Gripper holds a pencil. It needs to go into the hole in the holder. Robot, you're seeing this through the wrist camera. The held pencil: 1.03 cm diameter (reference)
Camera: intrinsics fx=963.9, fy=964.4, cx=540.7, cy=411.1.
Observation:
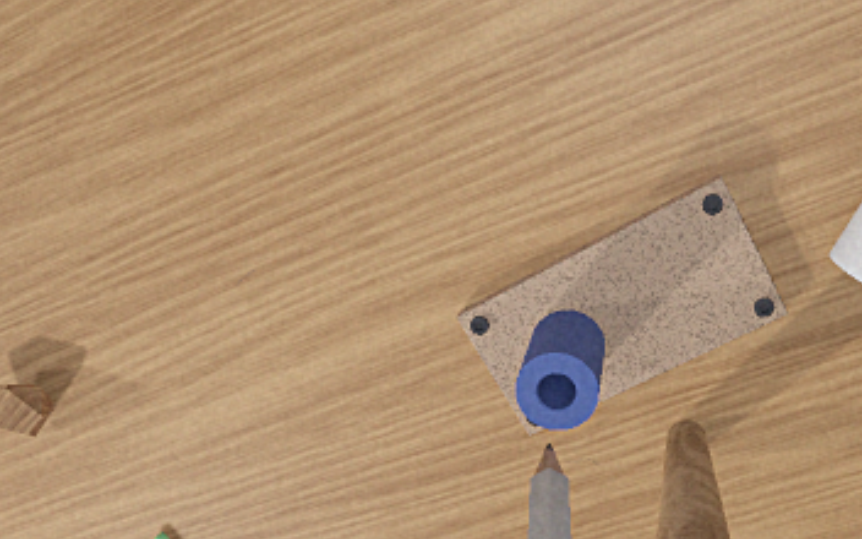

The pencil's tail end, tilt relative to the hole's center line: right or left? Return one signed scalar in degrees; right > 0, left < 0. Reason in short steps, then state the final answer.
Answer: Leading end at [549, 444]
30 mm back along its center line: [549, 502]
If it were straight, that would be at [535, 504]
The difference has a component of 12.9 px right
At about 4.42 px/mm, that's 12.9 / 4.42 = 2.9 mm
Its tail end leans asin(2.9 / 30) = 6° that way, so its leading end points left
So: 6

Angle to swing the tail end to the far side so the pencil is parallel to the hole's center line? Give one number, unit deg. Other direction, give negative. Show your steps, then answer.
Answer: If it were straight, the pencil would be seen about 27° from end-on
It's seen about 26° from end-on
Its tail end leans 27 - 26 = 1° to the near side, so its leading end points to the far side
So: 1

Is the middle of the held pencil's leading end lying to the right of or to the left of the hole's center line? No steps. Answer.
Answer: Right

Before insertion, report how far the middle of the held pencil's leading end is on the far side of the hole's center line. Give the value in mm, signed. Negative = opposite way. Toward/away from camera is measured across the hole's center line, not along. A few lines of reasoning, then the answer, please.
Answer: Leading end at [549, 444], hole at [556, 392]
Gap along the axis ≈ 25.1 mm
Pushed straight in, it lands at [558, 404]
Its miss has a component of 11.8 px to the far side
Scale that way ≈ 3.29 px/mm
Offset = 11.8 / 3.29 = 3.6 mm
So: 3.6
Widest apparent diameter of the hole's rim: 39 px
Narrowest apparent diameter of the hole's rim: 36 px
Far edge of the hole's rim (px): [552, 409]
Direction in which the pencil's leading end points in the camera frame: [0.01, -0.40, 0.92]
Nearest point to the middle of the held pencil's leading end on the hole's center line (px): [547, 431]
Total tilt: 6°
